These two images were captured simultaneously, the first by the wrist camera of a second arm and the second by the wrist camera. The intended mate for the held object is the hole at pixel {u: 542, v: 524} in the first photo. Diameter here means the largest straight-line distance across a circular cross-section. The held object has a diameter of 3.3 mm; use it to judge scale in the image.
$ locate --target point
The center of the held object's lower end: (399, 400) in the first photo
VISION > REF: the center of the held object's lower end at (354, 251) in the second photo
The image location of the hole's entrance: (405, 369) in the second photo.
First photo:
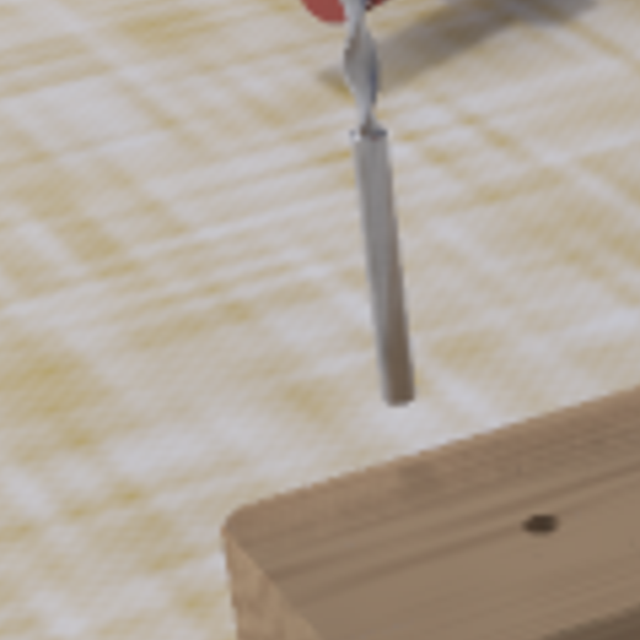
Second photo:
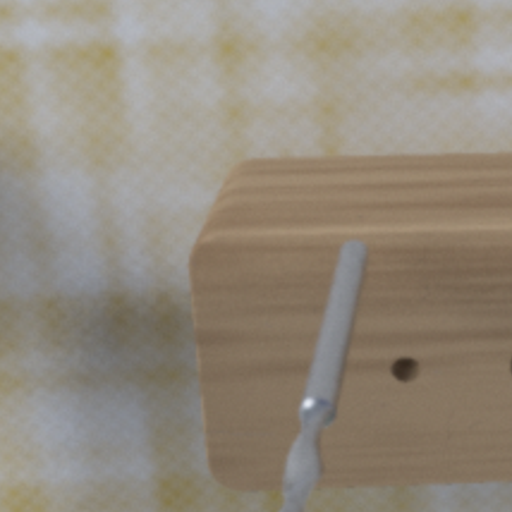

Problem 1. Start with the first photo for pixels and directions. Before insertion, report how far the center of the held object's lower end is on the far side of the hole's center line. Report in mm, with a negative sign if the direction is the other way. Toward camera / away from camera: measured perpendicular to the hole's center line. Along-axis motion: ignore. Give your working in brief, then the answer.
The first photo: leading end at (399, 400), hole at (542, 524)
The second photo: leading end at (354, 251), hole at (405, 369)
Let g be the gap along the axis, d the offset away from the first photo's camera, and s the offset to the right in the first photo
s ≈ -11.6 mm
In the first photo it looks 12.3 mm out along the axis: 0.87 g + 0.49 d + 0.01 s = 12.3
In the second photo it looks -11.4 mm out along the axis: 0.61 g - 0.76 d + 0.19 s = -11.4
Solving: g = 5.1 mm, d = 16.2 mm
Answer: 16.2
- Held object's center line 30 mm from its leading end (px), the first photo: (362, 84)
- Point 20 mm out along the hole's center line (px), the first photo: (524, 315)
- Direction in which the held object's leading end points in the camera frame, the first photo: [0.06, 0.83, 0.56]
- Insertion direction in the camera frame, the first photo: [0.06, 0.83, 0.56]
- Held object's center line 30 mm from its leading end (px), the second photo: (309, 450)
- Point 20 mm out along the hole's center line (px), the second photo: (388, 499)
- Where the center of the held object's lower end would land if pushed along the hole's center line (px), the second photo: (360, 226)
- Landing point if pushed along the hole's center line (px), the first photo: (404, 450)
